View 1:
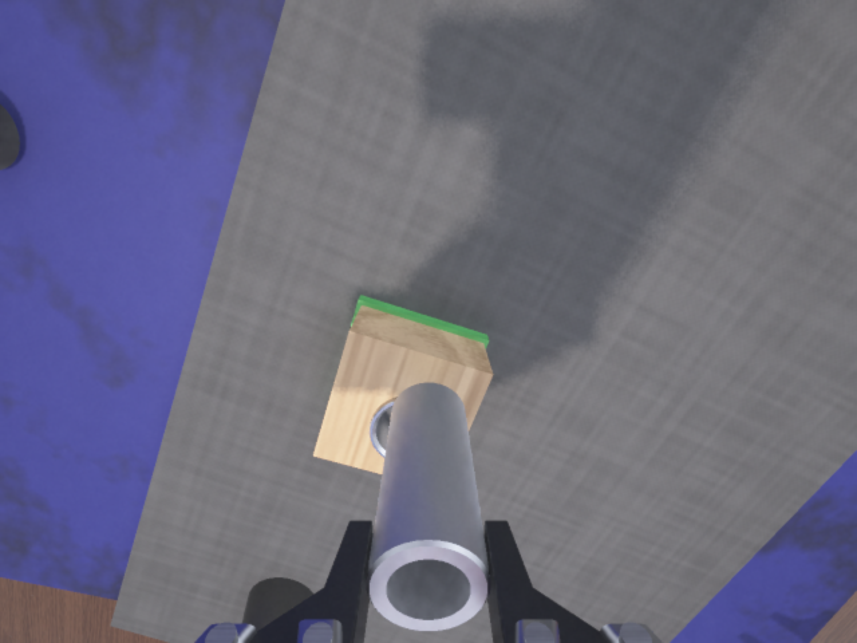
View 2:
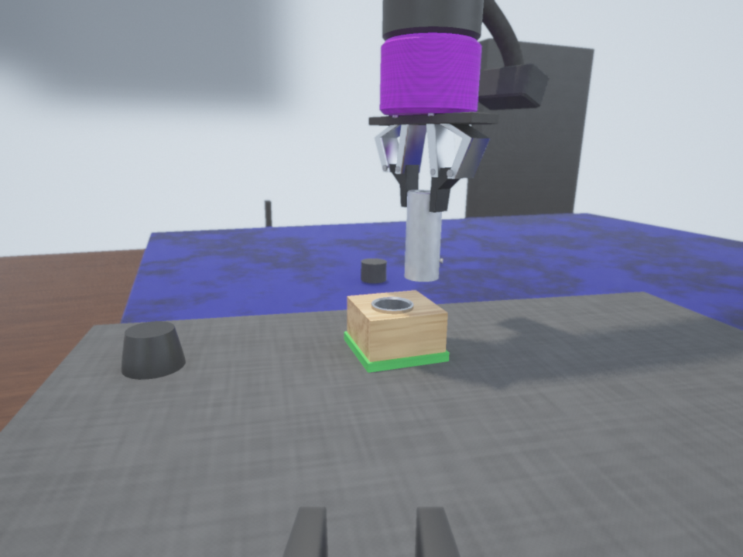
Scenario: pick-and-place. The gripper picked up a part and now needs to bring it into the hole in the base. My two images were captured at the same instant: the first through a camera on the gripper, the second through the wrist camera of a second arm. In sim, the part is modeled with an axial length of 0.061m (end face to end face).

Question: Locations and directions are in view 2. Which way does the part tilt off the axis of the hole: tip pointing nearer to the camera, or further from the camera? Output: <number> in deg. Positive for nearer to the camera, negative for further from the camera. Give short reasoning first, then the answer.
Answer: If it were straight, the part would be seen about 75° from end-on
It's seen about 75° from end-on
Its rear end leans 75 - 75 = 0°
=> 0
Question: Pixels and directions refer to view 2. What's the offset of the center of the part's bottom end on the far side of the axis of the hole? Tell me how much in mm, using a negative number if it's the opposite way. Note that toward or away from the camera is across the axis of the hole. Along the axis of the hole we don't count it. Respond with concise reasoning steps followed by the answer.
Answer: View 2: tip at [421, 276], hole at [392, 303]
View 1: tip at [428, 415], hole at [408, 434]
Let g be the gap along the axis, d the offset away from view 2's camera, and s the offset to the right in view 2
s ≈ 20.1 mm
In view 2 it looks 19.5 mm out along the axis: 0.95 g + 0.32 d - 0.01 s = 19.5
In view 1 it looks 6.0 mm across the axis (right is positive): -0.79 d + 0.61 s = 6.0
Solving: g = 18.1 mm, d = 7.9 mm
=> 7.9
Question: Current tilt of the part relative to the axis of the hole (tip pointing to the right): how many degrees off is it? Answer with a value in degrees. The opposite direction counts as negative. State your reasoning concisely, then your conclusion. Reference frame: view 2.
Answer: Tip at [421, 276]
50 mm back along its center line: [424, 207]
If it were straight, that would be at [424, 207]
The difference has a component of 0.0 px to the left
At about 1.45 px/mm, that's 0.0 / 1.45 = 0.0 mm
Its rear end leans asin(0.0 / 50) = 0° that way
=> 0
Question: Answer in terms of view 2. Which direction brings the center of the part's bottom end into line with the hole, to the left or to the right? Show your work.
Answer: Tip at [421, 276], hole at [392, 303]
Gap along the axis ≈ 18.1 mm
Pushed straight in, it lands at [420, 300]
Its miss has a component of 27.9 px to the right
Scale that way ≈ 1.39 px/mm
Offset = 27.9 / 1.39 = 20.1 mm
=> left
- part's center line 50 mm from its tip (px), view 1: [428, 543]
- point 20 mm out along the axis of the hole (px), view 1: [406, 469]
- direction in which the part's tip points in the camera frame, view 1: [0.00, -0.35, 0.94]
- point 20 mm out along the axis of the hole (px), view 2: [393, 276]
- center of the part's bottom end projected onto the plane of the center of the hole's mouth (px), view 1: [428, 387]
